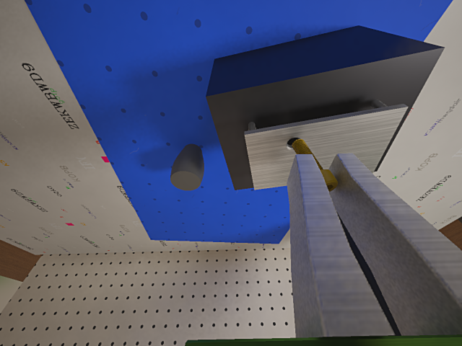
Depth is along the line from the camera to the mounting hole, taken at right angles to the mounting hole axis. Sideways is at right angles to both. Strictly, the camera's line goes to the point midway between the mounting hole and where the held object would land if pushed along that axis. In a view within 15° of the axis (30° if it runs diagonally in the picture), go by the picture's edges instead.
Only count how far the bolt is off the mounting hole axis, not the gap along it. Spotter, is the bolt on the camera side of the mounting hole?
Yes

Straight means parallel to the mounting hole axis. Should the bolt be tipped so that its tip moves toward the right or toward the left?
Its tip should move toward the right.

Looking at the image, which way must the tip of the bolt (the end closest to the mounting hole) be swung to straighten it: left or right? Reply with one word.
right

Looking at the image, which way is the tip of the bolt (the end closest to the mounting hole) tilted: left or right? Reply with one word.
left

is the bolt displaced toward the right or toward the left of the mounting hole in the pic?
toward the right

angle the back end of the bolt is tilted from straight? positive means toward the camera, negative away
-10°
